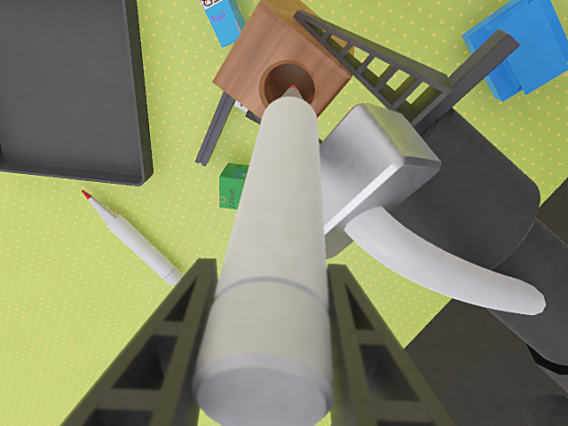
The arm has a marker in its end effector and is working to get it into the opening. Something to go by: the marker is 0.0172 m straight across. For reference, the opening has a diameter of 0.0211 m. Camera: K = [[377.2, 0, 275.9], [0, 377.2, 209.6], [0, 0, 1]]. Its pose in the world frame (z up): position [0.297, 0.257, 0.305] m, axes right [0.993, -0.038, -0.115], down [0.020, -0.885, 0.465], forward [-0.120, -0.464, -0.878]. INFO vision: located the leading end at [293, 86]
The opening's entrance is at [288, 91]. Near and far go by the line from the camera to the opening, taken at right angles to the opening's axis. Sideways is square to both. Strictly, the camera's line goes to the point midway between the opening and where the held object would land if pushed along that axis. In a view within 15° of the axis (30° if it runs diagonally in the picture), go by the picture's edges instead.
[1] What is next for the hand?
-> Swing the marker's rear end 6° to the left and 4° away from the viewer, pivoting on its leading end. Move the marker 4 mm away from the viewer. Then push it straight in.
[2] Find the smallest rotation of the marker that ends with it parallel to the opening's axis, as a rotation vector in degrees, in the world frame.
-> [1, -7, -1]
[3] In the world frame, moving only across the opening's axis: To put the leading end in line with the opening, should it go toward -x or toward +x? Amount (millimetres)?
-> -x, 3 mm
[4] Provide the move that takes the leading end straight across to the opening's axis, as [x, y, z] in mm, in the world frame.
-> [-2.5, -2.8, -0.6]
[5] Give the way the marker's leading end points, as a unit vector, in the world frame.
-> [-0.04, 0.12, -0.99]
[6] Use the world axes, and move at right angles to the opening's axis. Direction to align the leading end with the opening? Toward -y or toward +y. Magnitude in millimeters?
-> -y, 3 mm
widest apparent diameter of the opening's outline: 53 px
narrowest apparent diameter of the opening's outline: 50 px
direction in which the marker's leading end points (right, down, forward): [0.07, -0.57, 0.82]
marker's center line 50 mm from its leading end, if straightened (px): [267, 142]
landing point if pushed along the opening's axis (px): [294, 84]
